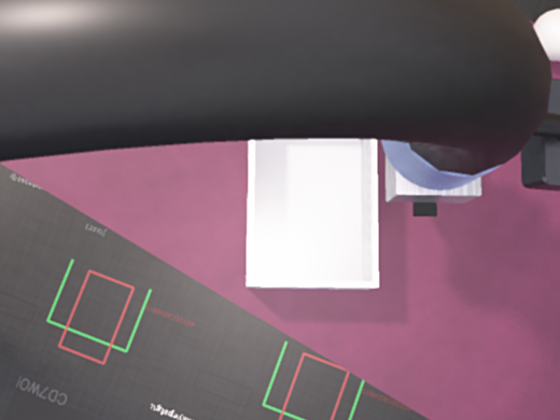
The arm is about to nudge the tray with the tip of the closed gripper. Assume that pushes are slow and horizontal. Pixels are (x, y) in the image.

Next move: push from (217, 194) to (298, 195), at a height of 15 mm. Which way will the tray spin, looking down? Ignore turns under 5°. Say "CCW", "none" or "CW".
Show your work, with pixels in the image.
In the image, it goes mostly right.
The center of mass is at (308, 197).
The push's line passes through the center of mass.
Pushing right, through the center of mass, slides it with almost no turn.
Answer: none
